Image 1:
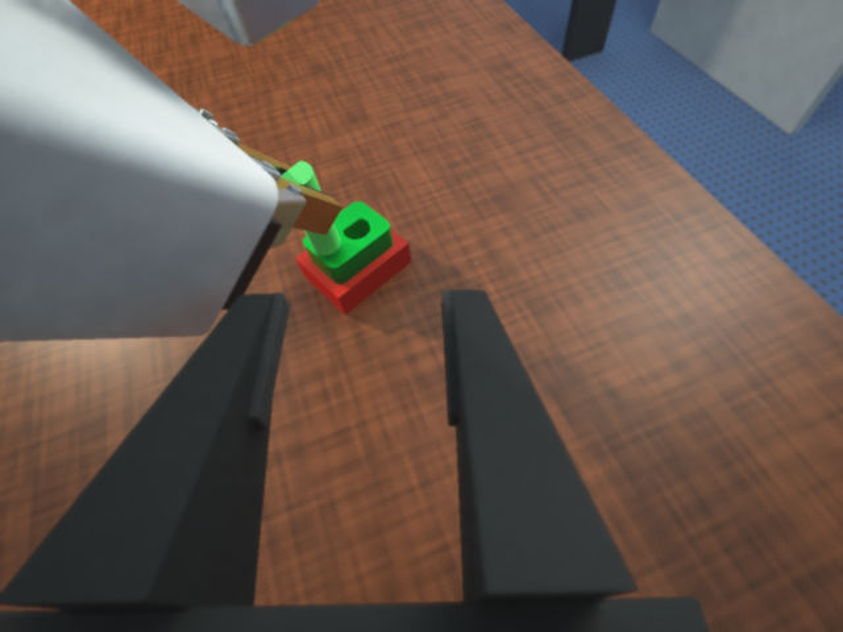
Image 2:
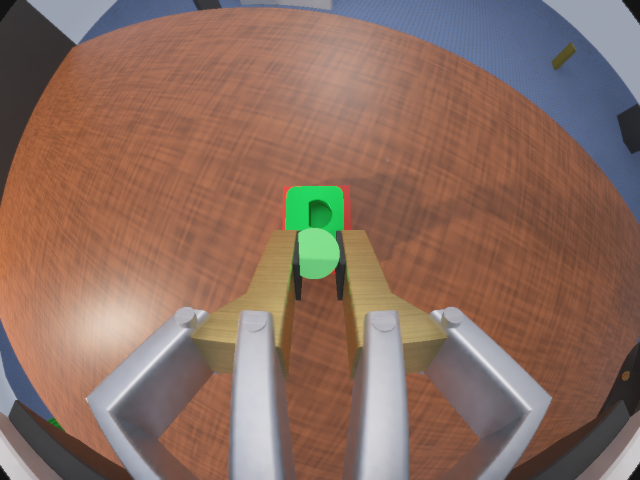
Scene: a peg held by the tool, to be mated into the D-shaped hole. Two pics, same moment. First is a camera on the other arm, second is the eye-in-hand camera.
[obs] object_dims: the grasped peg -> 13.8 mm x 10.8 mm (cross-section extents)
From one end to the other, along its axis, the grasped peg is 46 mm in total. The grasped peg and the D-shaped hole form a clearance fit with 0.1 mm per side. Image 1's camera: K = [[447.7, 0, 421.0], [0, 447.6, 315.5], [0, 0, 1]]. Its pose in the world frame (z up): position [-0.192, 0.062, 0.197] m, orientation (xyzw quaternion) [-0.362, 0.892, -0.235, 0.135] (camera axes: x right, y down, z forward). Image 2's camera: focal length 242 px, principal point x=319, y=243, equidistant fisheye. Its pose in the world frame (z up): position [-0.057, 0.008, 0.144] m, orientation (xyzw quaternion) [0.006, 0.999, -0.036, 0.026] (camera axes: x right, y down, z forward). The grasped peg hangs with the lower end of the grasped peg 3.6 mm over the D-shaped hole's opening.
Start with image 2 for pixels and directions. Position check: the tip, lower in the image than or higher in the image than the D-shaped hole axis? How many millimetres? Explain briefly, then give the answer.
Tip at x=316, y=250, D-shaped hole at x=317, y=213
Gap along the axis ≈ 3.6 mm
Pushed straight in, it lands at x=316, y=250
Its miss has a component of 37.2 px down in the image
Scale that way ≈ 2.09 px/mm
Offset = 37.2 / 2.09 = 17.8 mm
Answer: 17.8 mm lower

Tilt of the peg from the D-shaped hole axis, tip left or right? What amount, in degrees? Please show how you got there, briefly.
Tip at x=316, y=250
30 mm back along its center line: x=314, y=252
If it were straight, that would be at x=310, y=246
The difference has a component of 4.6 px right
At about 2.99 px/mm, that's 4.6 / 2.99 = 1.5 mm
Its top leans asin(1.5 / 30) = 3° that way, so its tip points left
Answer: 3° left

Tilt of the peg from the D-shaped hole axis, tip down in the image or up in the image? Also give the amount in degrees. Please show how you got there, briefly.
Tip at x=316, y=250
30 mm back along its center line: x=314, y=252
If it were straight, that would be at x=310, y=246
The difference has a component of 5.4 px down in the image
At about 2.99 px/mm, that's 5.4 / 2.99 = 1.8 mm
Its top leans asin(1.8 / 30) = 3° that way, so its tip points up in the image
Answer: 3° up

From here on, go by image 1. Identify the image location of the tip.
x=326, y=243

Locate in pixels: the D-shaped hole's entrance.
x=356, y=228

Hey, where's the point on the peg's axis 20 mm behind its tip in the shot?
x=314, y=217

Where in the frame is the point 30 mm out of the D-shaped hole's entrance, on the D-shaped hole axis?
x=343, y=182

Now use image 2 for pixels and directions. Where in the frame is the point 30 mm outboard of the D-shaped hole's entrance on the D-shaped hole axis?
x=312, y=197

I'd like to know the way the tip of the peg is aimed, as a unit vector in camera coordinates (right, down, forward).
[0.00, 0.01, 1.00]

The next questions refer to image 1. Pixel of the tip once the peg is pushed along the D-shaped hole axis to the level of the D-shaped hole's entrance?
x=328, y=248
